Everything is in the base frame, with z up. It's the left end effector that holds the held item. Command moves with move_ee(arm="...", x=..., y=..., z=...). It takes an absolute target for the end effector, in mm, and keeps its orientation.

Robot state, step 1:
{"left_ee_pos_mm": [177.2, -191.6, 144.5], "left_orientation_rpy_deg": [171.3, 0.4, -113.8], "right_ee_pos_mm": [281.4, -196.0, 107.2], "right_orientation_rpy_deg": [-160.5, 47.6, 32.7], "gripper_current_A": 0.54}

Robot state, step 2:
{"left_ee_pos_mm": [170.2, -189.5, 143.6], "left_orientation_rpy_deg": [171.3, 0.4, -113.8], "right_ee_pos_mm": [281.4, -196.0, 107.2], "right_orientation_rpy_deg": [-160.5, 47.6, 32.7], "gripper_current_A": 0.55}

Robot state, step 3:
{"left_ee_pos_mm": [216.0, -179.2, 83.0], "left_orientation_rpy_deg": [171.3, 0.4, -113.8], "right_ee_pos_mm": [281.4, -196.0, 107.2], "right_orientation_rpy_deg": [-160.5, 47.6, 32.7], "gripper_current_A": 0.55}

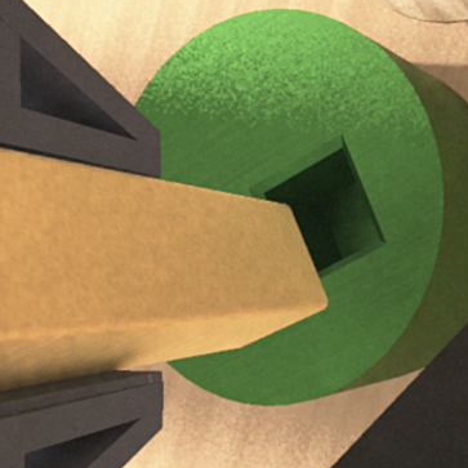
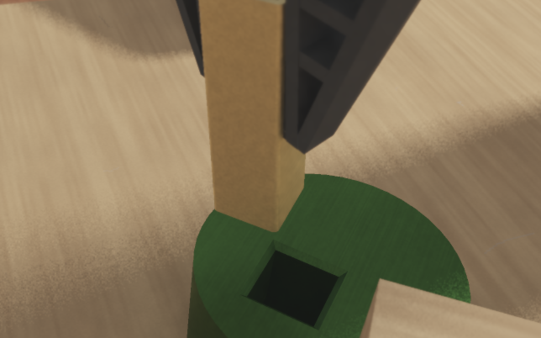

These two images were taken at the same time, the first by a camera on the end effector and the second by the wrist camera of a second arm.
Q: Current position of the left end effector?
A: [216.0, -179.2, 83.0]
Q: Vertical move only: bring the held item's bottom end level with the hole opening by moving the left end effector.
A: move_ee(arm="left", x=216.0, y=-179.2, z=60.1)
